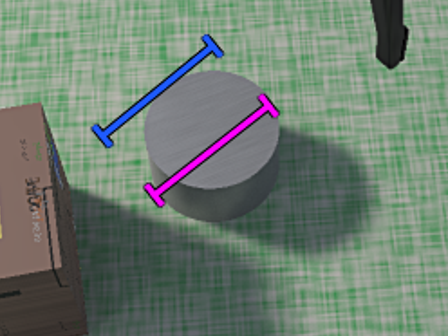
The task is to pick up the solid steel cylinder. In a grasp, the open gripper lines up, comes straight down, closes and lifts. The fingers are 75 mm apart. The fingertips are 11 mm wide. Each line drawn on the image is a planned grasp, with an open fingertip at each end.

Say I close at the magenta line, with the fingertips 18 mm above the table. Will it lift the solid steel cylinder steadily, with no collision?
Yes.
